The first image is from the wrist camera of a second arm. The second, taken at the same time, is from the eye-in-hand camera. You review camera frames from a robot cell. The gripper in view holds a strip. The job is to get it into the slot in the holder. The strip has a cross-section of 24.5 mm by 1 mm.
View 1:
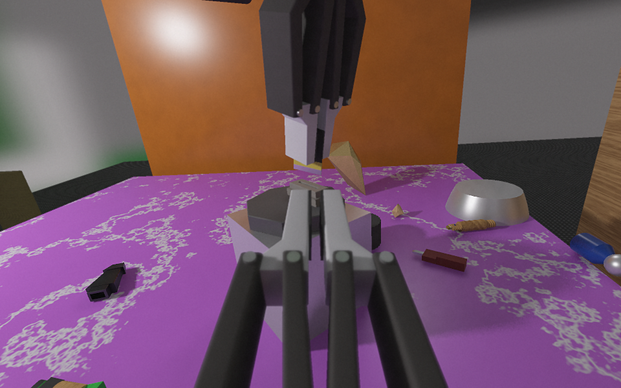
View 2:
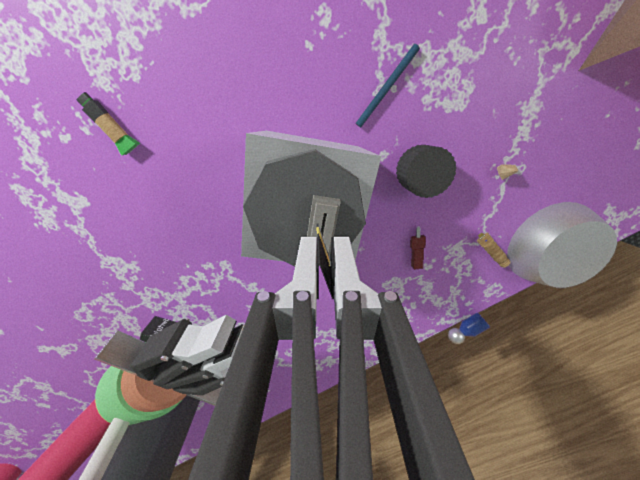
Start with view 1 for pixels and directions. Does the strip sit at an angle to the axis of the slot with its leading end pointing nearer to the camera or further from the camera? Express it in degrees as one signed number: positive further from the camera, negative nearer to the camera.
8
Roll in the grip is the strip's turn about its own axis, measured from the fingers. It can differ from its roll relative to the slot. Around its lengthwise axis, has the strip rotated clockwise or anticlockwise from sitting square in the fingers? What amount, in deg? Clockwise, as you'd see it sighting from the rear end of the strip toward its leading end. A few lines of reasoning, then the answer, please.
Across its leading end, its midline runs from (293, 168) to (321, 175)
Square in the fingers, that would run from (296, 167) to (318, 176)
So it's rolled about 16° anticlockwise
Answer: Anticlockwise, 16°
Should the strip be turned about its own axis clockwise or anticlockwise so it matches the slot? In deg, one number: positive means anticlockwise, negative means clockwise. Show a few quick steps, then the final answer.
Across its leading end, its midline runs from (293, 168) to (321, 175)
Matched to the slot, that would run from (298, 166) to (316, 177)
So it's rolled about 26° anticlockwise
Answer: -26
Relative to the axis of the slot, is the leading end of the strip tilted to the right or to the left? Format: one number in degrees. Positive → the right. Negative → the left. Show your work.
Leading end at (307, 171)
10 mm back along its center line: (307, 159)
If it were straight, that would be at (306, 159)
The difference has a component of 1.5 px to the right
At about 1.29 px/mm, that's 1.5 / 1.29 = 1.2 mm
Its rear end leans asin(1.2 / 10) = 7° that way, so its leading end points to the left
Answer: -7
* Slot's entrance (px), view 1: (308, 184)
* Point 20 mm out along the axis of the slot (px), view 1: (305, 160)
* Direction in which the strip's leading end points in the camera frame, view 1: [-0.03, 0.88, 0.46]
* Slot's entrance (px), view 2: (322, 232)
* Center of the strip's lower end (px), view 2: (323, 240)
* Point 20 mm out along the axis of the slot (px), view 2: (324, 246)
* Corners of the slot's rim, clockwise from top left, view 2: (323, 213), (327, 213), (320, 250), (317, 250)
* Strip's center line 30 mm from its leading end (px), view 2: (325, 275)
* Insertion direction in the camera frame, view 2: [-0.04, -0.41, 0.91]
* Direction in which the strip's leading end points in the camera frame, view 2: [-0.04, -0.57, 0.82]
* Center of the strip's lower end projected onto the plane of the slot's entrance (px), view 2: (322, 233)
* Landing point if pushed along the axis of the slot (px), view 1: (308, 184)
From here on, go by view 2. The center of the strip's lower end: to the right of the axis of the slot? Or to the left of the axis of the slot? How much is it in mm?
Left, 0.1 mm
